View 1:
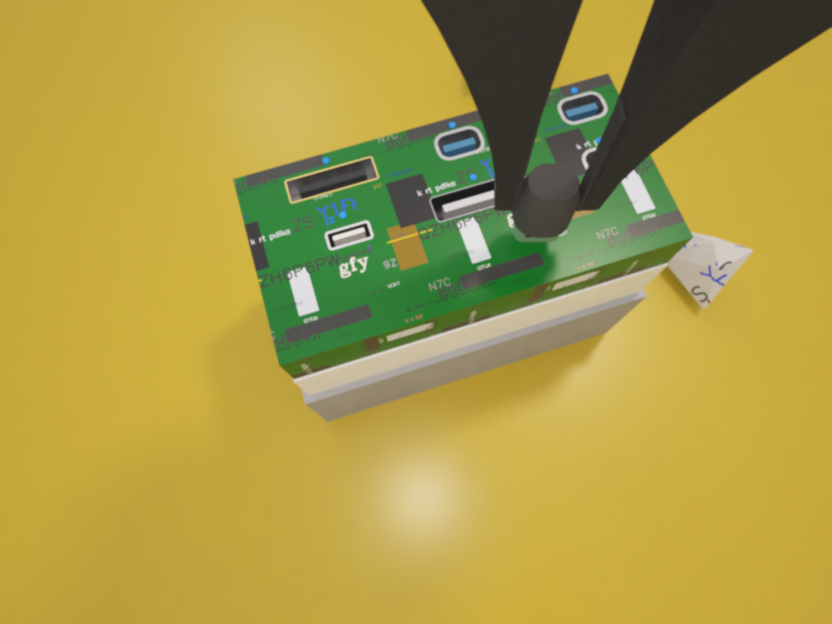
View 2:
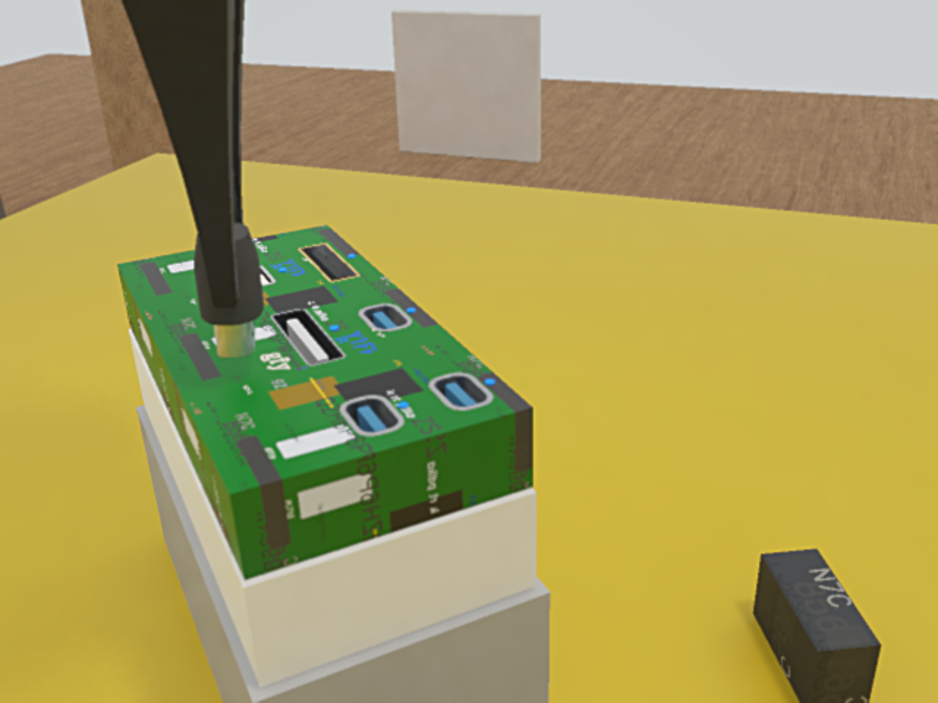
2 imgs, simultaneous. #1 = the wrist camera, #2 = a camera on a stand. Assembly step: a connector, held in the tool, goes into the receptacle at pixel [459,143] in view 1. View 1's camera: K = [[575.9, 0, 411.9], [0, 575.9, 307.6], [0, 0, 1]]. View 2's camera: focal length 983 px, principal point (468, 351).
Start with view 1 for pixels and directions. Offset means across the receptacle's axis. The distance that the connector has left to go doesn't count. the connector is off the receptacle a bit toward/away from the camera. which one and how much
toward, 27 mm
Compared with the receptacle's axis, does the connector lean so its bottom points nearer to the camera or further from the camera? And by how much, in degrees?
nearer, 0.9°
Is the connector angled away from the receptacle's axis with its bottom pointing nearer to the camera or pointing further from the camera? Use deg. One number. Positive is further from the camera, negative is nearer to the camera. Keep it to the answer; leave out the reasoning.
-0.9
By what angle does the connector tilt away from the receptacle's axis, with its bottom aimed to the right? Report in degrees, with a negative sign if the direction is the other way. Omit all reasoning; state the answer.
1.1
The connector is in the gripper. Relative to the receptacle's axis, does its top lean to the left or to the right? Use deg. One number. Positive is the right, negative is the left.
-1.1
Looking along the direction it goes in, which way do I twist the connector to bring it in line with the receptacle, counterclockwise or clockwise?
Twist it 18.4° counterclockwise.
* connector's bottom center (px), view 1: (536, 230)
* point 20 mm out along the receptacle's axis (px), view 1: (463, 100)
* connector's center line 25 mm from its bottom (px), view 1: (553, 182)
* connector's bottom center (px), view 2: (237, 345)
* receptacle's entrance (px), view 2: (385, 317)
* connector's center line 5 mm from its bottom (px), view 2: (234, 323)
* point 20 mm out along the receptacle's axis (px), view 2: (379, 238)
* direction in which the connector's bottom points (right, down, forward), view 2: [0.01, 0.90, 0.44]
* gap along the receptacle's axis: 6 mm
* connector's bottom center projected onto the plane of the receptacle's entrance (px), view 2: (241, 370)
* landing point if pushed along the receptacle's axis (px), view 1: (532, 239)
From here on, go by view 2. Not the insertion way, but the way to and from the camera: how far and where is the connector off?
19 mm too close to the camera
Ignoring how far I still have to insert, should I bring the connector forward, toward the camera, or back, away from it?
I should bring it back.
